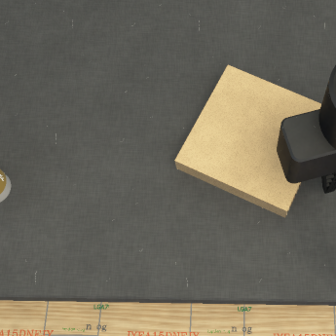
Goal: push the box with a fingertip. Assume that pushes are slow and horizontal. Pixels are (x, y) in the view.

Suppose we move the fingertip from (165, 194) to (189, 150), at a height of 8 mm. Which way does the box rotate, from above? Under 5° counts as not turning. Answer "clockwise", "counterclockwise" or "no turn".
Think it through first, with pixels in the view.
In the view, it goes mostly up.
The center of mass is at (255, 138).
The push's line passes left of the center of mass.
Pushing up, left of the center of mass, turns it clockwise.
Answer: clockwise
